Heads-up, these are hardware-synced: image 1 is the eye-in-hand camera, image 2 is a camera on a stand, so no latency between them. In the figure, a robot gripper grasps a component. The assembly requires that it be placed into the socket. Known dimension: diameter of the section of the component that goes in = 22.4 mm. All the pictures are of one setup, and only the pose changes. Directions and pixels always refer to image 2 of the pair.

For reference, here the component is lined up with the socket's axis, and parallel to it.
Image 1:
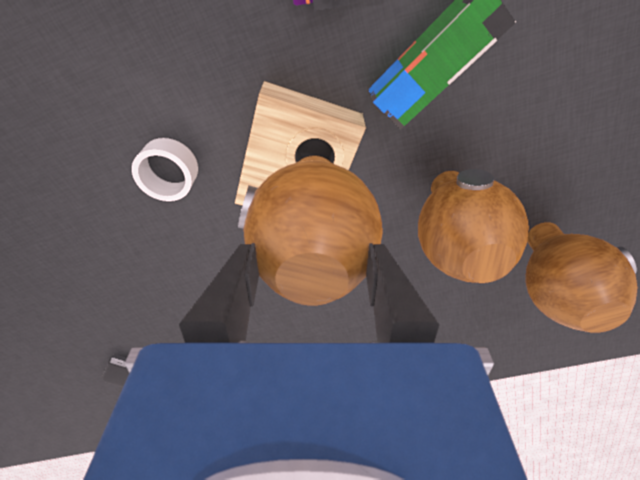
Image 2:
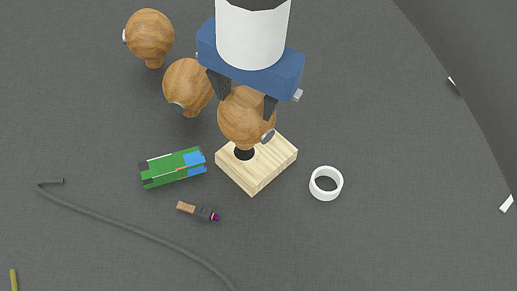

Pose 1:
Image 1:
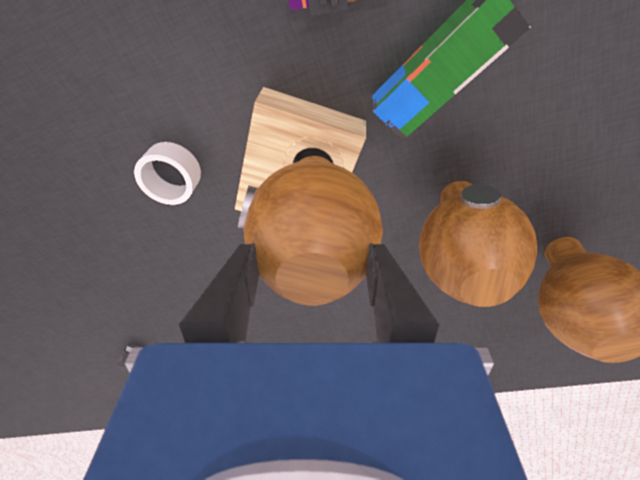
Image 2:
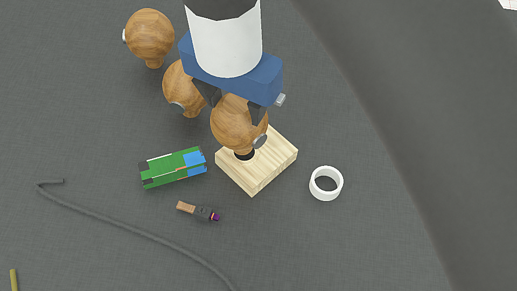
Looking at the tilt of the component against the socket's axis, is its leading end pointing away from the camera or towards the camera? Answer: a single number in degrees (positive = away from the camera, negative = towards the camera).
-0.1
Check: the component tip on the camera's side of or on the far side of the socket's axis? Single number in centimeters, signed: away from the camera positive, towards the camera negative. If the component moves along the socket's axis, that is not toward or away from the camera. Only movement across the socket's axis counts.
0.0
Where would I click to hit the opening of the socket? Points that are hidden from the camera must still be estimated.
(244, 151)
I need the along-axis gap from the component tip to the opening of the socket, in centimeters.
1.1

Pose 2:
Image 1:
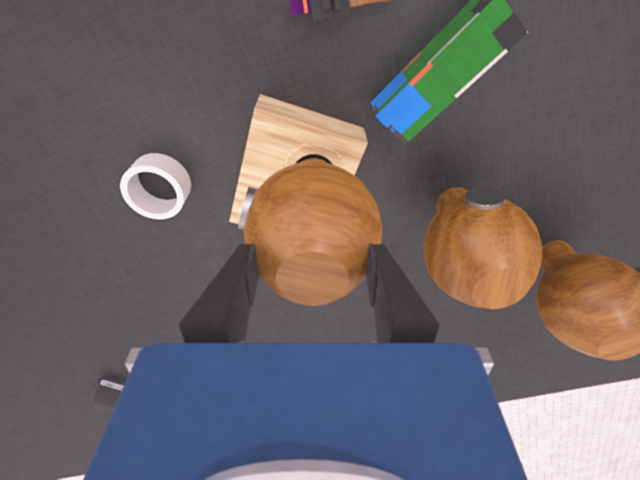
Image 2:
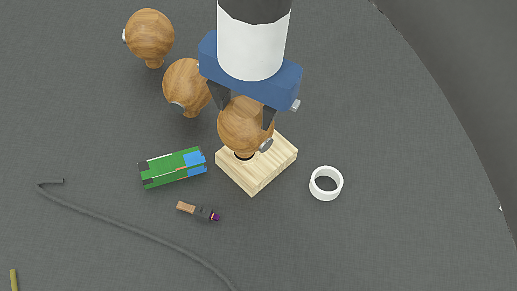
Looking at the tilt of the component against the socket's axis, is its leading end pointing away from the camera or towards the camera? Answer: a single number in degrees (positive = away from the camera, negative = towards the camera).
-0.3
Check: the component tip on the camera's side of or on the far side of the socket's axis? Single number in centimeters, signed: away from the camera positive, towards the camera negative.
0.0
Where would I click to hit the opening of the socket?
(244, 151)
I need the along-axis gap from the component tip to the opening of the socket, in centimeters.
0.4

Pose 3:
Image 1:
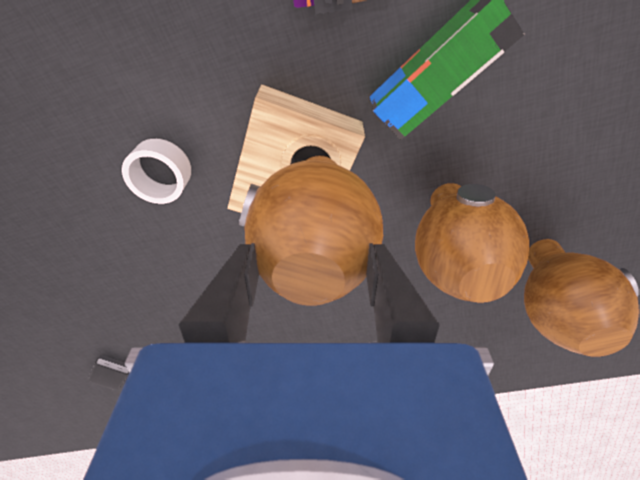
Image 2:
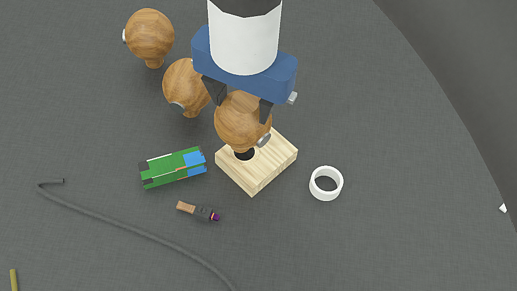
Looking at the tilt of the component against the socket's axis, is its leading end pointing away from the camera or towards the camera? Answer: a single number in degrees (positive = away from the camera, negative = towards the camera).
0.8
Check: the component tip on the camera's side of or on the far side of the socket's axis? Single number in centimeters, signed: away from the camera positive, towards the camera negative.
0.2
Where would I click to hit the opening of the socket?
(244, 151)
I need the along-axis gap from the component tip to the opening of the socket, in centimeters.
1.1

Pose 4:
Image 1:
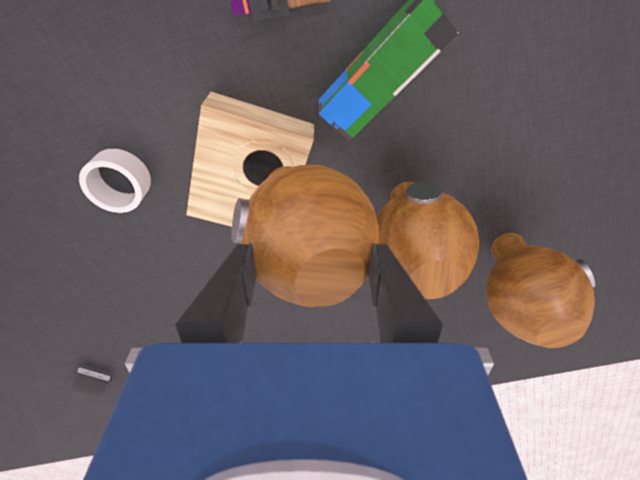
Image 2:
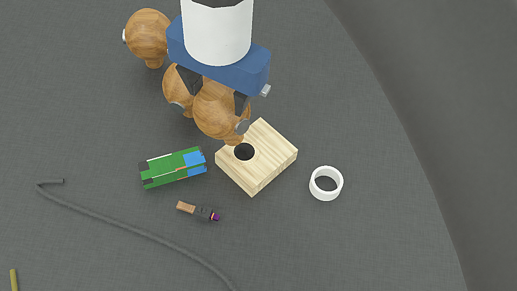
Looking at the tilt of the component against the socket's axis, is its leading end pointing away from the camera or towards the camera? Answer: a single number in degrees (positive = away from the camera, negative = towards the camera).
-3.5
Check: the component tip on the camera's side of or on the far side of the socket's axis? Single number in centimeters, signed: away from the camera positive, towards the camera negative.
0.7
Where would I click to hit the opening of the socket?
(244, 151)
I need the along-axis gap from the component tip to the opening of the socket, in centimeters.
1.5
